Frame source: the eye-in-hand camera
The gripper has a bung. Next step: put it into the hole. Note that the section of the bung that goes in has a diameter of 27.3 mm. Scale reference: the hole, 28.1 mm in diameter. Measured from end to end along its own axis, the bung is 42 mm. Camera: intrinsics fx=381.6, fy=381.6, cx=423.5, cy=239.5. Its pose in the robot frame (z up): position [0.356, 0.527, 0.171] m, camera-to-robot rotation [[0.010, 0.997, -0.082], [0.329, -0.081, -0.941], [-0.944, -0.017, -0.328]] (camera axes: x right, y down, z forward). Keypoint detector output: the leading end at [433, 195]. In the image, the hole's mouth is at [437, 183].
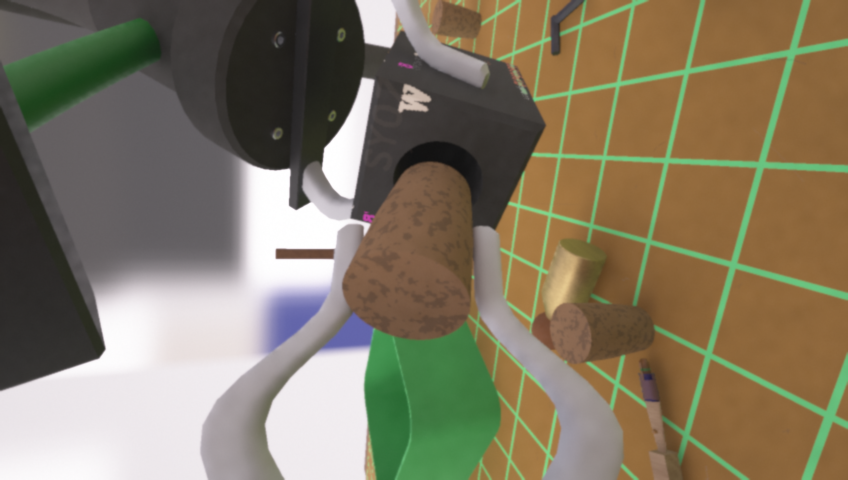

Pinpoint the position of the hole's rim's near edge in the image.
[440, 141]
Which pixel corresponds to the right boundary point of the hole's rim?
[482, 186]
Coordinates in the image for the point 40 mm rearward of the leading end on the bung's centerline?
[407, 293]
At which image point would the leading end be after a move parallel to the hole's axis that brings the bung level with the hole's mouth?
[433, 187]
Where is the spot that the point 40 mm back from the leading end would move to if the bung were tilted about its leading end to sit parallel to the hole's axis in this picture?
[425, 290]
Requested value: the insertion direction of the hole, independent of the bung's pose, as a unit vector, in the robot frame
[-0.68, -0.67, -0.30]
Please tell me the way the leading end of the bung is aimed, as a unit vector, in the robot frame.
[-0.70, -0.60, -0.39]
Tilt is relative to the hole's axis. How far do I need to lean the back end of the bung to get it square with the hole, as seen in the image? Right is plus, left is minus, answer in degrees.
6°
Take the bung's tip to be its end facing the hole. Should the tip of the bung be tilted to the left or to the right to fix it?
The tip should be tilted to the left.
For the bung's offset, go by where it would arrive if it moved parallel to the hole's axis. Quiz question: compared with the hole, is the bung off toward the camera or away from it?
Away from it
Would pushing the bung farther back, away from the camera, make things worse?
Yes
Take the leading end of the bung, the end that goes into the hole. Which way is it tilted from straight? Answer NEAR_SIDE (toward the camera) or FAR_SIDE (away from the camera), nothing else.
NEAR_SIDE
